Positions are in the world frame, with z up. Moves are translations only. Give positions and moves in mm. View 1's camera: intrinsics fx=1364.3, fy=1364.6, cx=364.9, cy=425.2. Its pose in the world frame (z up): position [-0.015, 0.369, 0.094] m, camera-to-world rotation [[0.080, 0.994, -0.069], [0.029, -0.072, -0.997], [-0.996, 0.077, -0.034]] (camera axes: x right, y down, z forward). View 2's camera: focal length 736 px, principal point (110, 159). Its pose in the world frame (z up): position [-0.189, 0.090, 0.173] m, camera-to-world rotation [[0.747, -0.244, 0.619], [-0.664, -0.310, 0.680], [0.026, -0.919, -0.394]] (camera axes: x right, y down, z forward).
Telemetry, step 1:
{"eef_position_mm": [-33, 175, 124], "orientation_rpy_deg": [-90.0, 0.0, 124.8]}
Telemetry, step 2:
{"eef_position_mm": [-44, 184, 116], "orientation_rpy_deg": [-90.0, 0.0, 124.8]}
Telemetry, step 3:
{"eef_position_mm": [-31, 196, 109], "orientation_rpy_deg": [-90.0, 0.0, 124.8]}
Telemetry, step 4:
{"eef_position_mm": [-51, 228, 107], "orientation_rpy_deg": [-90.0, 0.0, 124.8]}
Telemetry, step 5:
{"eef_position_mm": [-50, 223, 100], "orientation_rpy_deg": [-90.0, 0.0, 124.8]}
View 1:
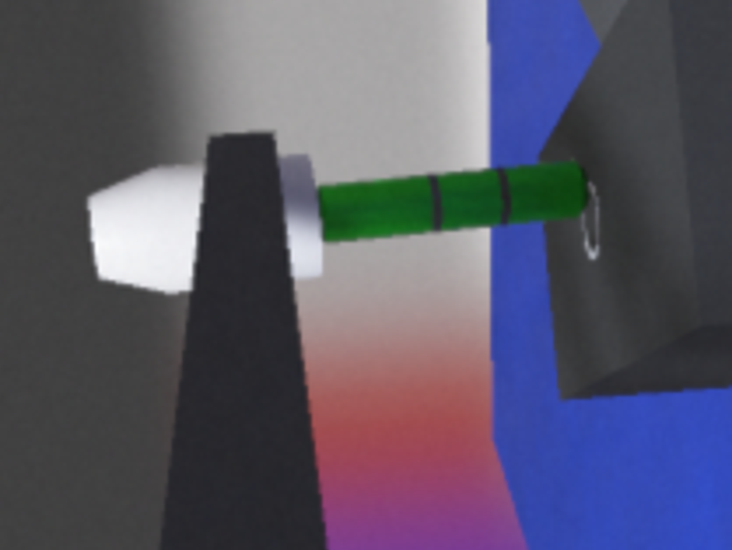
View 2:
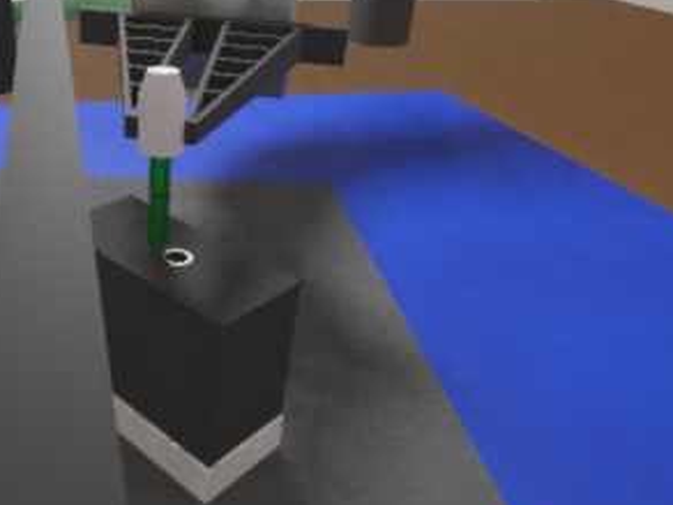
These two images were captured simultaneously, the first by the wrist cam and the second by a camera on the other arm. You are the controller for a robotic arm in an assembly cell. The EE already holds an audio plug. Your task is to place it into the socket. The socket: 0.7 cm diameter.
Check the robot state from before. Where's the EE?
[-50, 223, 100]
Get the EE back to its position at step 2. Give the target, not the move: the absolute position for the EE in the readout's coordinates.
[-44, 184, 116]
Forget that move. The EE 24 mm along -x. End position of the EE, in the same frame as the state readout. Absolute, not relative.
[-74, 223, 100]
